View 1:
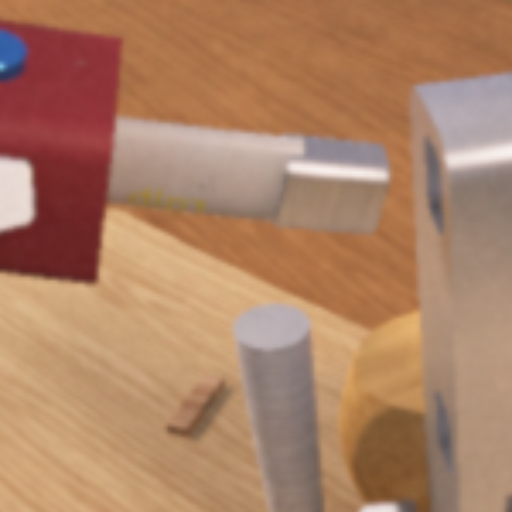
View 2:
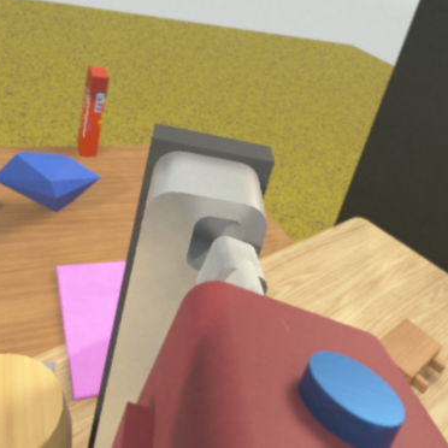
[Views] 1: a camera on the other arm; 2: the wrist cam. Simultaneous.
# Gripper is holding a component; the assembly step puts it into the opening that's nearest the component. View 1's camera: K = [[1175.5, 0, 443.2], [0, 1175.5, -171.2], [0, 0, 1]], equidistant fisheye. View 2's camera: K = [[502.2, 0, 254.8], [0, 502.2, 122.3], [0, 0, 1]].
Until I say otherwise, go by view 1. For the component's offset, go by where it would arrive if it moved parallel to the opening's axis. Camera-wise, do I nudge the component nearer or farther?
farther
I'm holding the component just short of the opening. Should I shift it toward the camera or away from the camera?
I should shift it away from the camera.
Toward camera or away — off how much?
3 mm toward the camera.
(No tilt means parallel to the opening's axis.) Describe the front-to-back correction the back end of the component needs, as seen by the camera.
Leaning away from the camera
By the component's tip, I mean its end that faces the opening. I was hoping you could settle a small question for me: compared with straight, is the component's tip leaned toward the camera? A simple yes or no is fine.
No
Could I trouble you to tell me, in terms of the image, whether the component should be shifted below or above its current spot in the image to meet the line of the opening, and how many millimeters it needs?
Below, 1 mm
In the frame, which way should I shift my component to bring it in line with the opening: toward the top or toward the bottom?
bottom
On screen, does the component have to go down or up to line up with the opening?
Down
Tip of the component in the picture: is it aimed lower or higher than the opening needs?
lower
